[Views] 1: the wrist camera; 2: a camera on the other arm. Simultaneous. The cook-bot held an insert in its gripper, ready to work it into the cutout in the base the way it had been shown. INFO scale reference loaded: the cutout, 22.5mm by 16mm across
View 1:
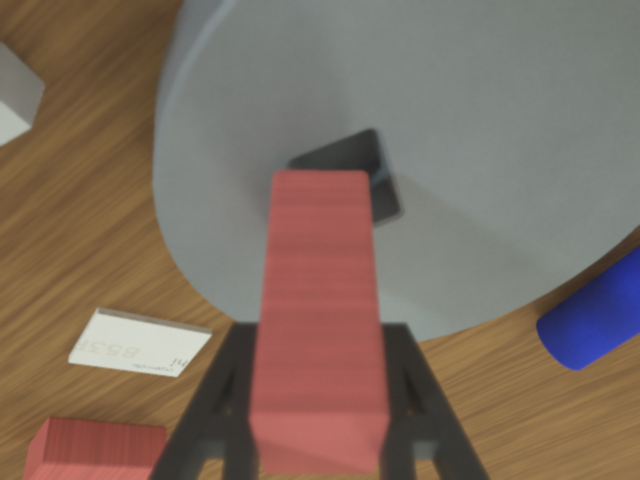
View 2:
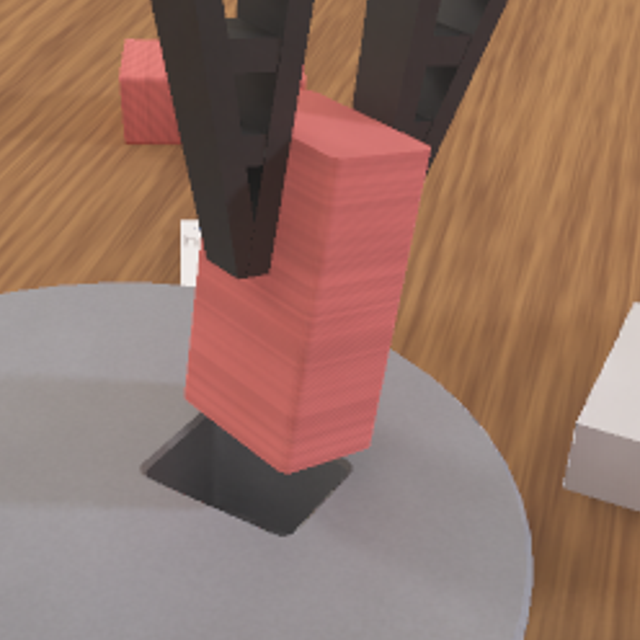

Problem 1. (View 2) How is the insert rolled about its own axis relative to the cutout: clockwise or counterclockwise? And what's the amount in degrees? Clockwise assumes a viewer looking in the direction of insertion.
18 deg clockwise
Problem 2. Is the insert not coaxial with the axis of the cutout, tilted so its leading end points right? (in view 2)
No
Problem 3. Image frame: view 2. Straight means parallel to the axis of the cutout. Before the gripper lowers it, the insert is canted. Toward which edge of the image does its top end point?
Right
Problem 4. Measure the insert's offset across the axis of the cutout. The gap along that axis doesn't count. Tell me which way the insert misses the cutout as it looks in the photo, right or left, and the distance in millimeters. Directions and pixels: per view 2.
Right, 4 millimeters
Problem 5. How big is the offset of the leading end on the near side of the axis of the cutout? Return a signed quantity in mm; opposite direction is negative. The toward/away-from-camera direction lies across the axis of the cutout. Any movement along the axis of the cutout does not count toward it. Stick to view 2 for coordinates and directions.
-5
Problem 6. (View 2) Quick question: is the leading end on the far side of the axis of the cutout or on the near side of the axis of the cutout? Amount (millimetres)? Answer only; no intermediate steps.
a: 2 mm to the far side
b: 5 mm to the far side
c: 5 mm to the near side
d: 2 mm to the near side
b
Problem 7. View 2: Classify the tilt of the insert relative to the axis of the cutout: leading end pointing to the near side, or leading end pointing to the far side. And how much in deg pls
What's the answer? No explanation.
9 deg to the near side
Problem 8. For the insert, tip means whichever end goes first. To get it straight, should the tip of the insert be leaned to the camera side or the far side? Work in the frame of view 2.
Lean it 9° to the far side.
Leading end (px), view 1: (320, 217)
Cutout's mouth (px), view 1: (349, 191)
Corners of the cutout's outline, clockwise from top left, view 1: (286, 164), (376, 128), (403, 215), (327, 243)
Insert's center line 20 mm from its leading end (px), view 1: (319, 314)
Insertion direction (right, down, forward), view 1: [-0.20, -0.71, 0.67]
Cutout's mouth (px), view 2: (247, 468)
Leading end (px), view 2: (276, 420)
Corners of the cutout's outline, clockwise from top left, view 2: (140, 470), (211, 407), (351, 465), (286, 535)
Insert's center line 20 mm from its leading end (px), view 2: (297, 280)
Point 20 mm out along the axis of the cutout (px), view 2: (244, 341)
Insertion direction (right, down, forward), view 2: [-0.05, 0.73, 0.68]
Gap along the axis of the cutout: 4 mm
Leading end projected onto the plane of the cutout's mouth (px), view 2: (276, 443)
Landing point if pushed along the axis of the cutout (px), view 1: (316, 202)
